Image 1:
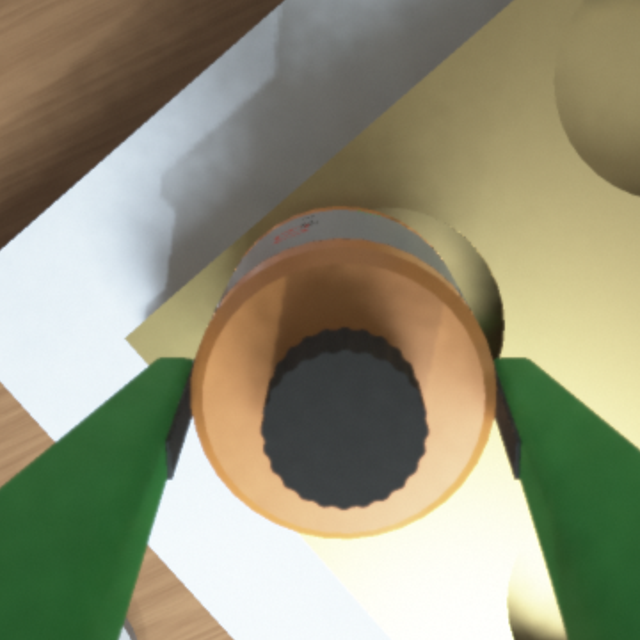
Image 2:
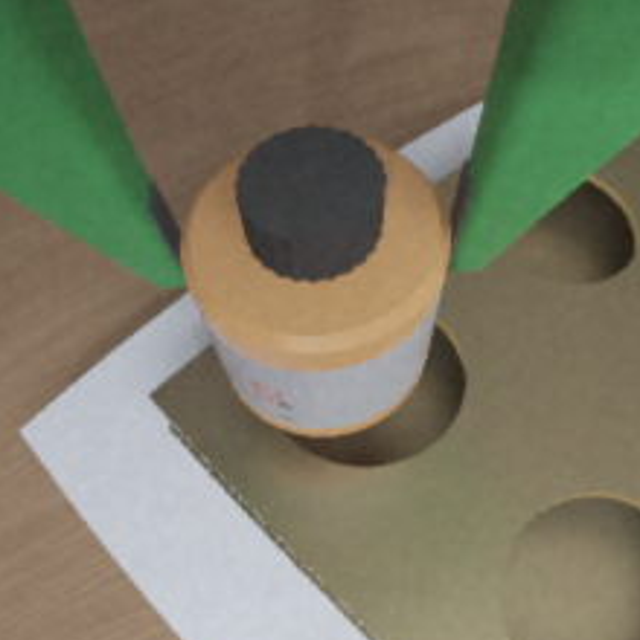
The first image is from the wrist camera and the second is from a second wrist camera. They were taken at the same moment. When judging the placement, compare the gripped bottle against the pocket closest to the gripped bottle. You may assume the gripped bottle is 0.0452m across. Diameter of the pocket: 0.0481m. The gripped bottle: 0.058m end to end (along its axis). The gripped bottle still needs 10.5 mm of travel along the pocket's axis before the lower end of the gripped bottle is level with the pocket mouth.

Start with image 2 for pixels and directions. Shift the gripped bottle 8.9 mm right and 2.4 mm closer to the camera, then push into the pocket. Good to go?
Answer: Not yet. Swing the gripped bottle's back end 7° farther from the camera, pivoting on its leading end. Then make that move, and slide it straight in.
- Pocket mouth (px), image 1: [385, 326]
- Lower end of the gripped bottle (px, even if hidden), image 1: [341, 322]
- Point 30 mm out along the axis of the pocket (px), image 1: [394, 351]
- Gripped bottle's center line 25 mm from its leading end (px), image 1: [342, 360]
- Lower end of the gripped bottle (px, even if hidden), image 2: [325, 342]
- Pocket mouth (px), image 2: [365, 372]
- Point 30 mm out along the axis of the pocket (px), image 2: [366, 299]
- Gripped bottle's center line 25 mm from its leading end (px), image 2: [319, 287]
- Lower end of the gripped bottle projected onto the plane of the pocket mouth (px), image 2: [327, 365]
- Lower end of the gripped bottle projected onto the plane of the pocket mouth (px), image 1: [341, 315]
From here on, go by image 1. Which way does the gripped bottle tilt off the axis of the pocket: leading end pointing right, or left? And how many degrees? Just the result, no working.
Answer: 0°
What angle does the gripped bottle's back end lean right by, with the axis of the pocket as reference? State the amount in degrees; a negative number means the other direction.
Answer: 0
